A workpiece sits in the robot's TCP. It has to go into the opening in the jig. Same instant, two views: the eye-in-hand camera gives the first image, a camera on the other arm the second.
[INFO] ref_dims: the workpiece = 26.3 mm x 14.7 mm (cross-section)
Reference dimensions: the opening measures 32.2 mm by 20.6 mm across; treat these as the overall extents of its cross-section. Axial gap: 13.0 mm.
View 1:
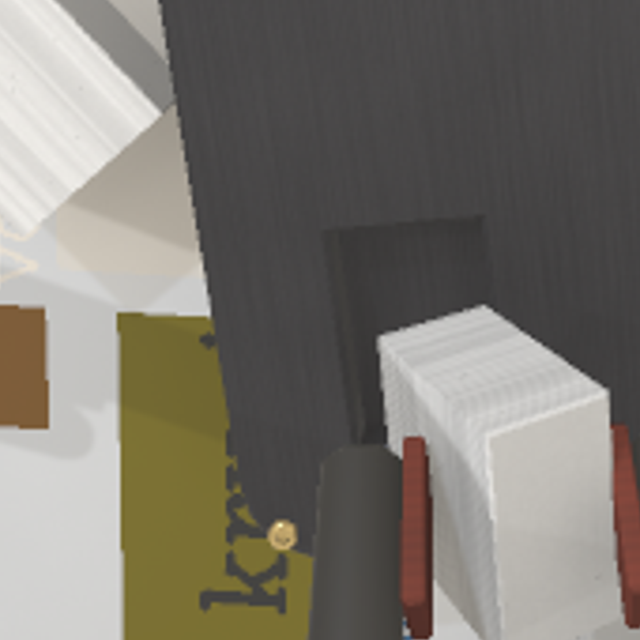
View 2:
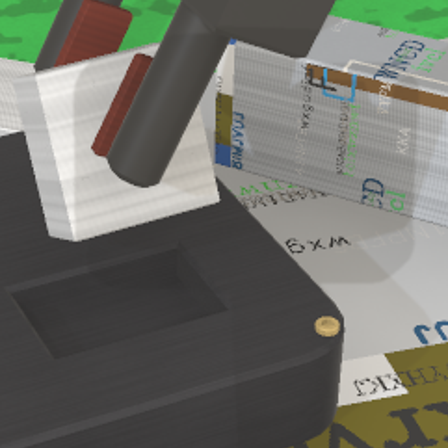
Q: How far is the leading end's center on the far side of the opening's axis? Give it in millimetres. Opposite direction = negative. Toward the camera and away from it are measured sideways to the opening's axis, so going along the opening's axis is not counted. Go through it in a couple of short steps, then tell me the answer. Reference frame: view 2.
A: View 2: leading end at [133, 219], opening at [118, 297]
View 1: leading end at [440, 417], opening at [418, 338]
Let g be the gap along the axis, d the offset away from view 2's camera, and s the offset to the right in view 2
s ≈ 2.8 mm
In view 2 it looks 13.2 mm out along the axis: 0.8 g + 0.6 d = 13.2
In view 1 it looks 4.1 mm across the axis (right is positive): 0.98 d - 0.18 s = 4.1
Solving: g = 13.0 mm, d = 4.7 mm
=> 4.7
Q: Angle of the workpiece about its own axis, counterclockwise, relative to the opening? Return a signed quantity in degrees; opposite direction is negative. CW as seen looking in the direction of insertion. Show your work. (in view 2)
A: Across its leading end, its midline runs from [61, 239] to [204, 200]
Matched to the opening, that would run from [62, 239] to [203, 200]
So it's rolled about 2° clockwise
=> -2
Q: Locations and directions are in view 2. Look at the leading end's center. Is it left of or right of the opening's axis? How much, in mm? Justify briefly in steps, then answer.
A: Leading end at [133, 219], opening at [118, 297]
Gap along the axis ≈ 13.0 mm
Pushed straight in, it lands at [134, 281]
Its miss has a component of 16.0 px right
Scale that way ≈ 5.75 px/mm
Offset = 16.0 / 5.75 = 2.8 mm
=> Right, 2.8 mm
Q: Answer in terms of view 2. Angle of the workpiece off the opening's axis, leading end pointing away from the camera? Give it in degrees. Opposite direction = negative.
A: -26
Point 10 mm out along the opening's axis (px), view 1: [413, 376]
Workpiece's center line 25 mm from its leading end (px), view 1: [544, 517]
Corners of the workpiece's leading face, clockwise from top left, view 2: [49, 237], [188, 198], [220, 202], [74, 242]
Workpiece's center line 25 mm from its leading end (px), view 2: [100, 75]
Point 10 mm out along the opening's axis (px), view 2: [117, 250]
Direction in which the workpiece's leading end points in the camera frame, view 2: [0.23, 0.95, 0.19]
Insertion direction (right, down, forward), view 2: [0.03, 0.78, 0.62]
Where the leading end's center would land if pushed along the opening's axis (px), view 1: [444, 366]
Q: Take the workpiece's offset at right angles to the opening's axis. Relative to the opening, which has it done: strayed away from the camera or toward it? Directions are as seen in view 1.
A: away
